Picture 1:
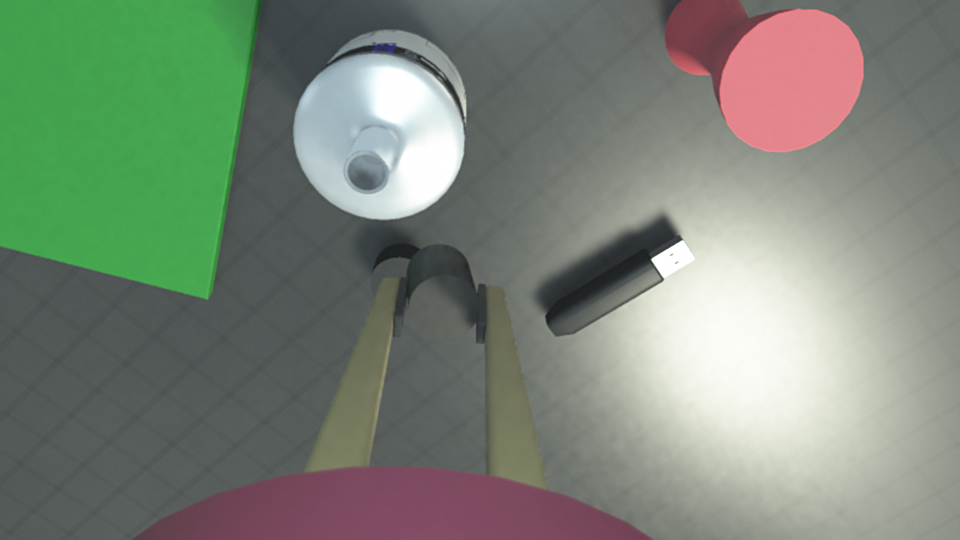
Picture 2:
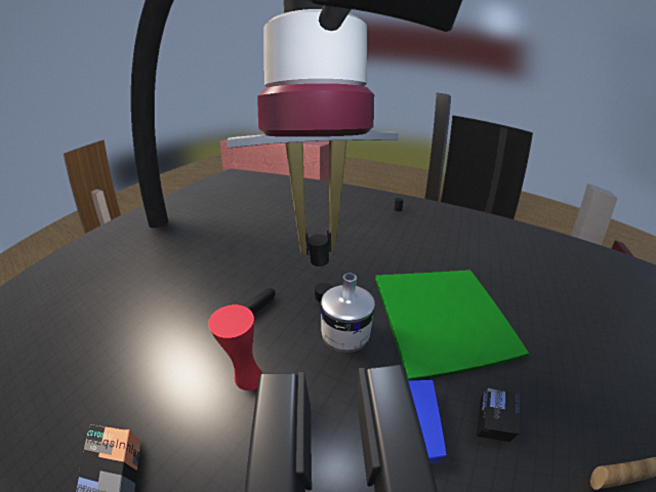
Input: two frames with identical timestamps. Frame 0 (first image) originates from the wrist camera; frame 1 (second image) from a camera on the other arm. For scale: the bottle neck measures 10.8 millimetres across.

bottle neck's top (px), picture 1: (366, 172)
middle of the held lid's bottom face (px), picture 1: (438, 273)
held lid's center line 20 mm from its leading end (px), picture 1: (443, 305)
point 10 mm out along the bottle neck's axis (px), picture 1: (360, 187)
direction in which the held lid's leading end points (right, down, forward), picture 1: [-0.11, -0.35, 0.93]
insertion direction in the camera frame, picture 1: [0.00, -0.44, 0.90]
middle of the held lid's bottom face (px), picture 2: (319, 260)
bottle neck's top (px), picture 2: (349, 277)
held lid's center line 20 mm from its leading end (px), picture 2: (318, 241)
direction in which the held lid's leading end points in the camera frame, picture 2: [0.05, 0.79, 0.61]
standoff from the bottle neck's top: 4.2 mm
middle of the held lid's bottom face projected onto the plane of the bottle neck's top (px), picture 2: (319, 264)
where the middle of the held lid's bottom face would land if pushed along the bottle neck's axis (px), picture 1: (439, 266)

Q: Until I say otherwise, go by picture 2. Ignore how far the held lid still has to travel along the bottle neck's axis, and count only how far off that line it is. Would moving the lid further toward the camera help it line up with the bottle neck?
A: Yes

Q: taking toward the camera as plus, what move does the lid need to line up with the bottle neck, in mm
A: +16.1 mm

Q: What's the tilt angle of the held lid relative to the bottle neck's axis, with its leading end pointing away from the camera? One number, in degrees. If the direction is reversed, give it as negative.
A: 7.9

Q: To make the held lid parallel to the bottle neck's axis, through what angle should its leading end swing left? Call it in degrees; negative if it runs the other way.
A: 3.3

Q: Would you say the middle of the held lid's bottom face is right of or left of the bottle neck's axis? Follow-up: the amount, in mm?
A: left, 24.6 mm

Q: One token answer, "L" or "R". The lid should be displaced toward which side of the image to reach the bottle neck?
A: R

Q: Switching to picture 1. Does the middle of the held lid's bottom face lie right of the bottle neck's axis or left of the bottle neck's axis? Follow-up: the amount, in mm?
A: right, 21.8 mm
